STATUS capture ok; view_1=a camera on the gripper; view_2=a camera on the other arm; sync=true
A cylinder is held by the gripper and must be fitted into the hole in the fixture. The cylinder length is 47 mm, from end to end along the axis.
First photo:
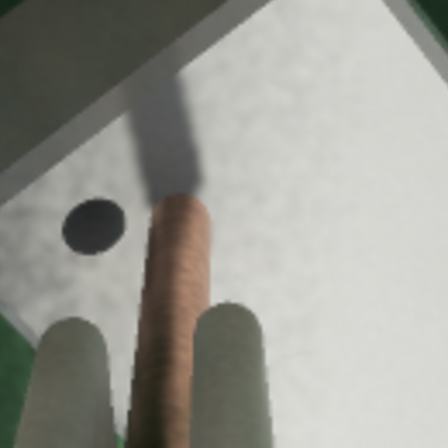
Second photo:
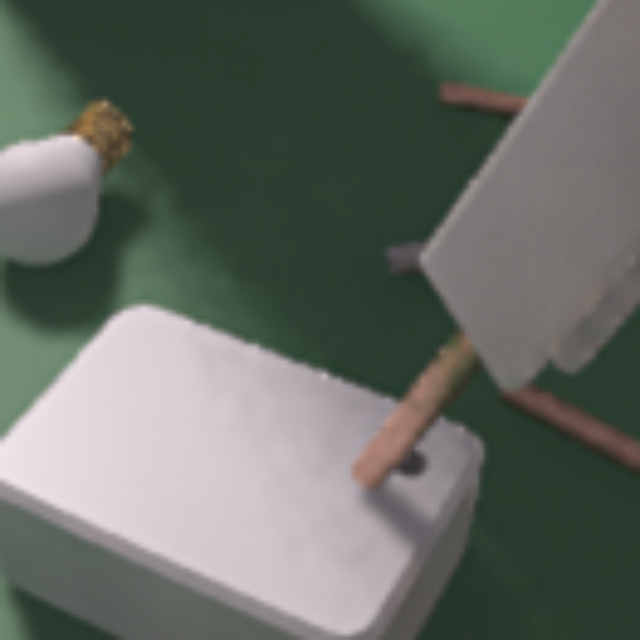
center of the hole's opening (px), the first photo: (94, 226)
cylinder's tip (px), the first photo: (180, 225)
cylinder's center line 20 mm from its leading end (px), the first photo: (173, 337)
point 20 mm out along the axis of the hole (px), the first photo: (139, 405)
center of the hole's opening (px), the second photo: (409, 463)
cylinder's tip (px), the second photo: (368, 472)
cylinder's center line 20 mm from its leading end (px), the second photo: (432, 395)
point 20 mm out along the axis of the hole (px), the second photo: (423, 363)
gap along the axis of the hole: 2 mm
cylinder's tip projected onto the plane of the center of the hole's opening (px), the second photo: (367, 482)
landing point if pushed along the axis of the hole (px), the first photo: (175, 209)
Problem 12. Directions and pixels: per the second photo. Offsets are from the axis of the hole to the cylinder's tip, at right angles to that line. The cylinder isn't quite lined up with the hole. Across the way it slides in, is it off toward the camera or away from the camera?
toward
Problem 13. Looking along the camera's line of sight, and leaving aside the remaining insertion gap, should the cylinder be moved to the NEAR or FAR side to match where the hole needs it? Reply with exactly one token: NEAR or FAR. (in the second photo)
FAR
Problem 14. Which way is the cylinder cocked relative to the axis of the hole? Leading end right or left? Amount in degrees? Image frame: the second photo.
21° left
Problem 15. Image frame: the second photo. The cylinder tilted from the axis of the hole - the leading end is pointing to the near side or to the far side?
far side
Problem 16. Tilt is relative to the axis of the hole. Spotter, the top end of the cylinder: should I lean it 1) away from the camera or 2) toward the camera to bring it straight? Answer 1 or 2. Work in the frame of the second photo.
1
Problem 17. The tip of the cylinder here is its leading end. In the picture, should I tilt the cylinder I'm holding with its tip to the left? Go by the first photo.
Yes
